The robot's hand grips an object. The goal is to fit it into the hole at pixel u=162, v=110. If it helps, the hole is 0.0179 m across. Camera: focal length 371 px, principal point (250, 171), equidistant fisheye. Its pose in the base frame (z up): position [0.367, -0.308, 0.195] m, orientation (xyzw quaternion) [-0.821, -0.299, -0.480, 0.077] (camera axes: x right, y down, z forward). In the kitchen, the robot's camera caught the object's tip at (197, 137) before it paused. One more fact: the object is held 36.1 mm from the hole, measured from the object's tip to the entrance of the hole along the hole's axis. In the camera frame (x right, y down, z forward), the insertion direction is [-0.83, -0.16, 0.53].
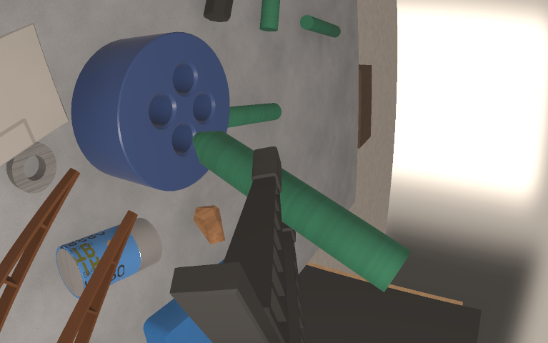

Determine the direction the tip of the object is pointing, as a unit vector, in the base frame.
[-0.21, 0.28, -0.94]
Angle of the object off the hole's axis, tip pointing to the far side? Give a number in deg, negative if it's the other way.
0
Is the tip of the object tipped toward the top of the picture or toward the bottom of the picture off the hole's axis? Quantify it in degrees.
Up, 20°
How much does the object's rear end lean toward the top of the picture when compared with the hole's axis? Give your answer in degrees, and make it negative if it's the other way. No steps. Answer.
-20
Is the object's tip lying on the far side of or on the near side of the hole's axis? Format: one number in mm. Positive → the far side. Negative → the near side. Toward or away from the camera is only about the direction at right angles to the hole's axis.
-10.6
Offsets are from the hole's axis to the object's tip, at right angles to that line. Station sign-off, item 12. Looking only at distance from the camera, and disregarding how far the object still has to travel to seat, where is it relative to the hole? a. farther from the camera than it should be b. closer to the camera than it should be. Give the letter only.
b
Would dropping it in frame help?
No
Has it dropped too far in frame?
Yes
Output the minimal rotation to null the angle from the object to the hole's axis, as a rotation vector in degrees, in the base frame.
[-16, -12, 0]
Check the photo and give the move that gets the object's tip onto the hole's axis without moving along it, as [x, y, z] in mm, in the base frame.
[1.7, 15.6, 0.0]
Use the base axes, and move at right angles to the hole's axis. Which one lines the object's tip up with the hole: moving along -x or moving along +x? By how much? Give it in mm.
+x, 1.7 mm
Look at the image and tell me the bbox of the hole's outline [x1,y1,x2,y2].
[150, 94, 174, 126]
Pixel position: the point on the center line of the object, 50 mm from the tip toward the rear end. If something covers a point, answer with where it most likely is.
(283, 195)
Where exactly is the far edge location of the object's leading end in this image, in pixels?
(201, 138)
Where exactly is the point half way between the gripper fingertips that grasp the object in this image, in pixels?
(275, 184)
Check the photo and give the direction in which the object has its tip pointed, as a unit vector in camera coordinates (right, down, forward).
[-0.74, -0.49, 0.46]
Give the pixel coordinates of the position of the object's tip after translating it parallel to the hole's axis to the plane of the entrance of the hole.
(145, 130)
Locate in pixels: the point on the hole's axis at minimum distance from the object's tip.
(214, 114)
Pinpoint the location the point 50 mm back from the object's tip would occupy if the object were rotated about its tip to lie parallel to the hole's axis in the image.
(296, 152)
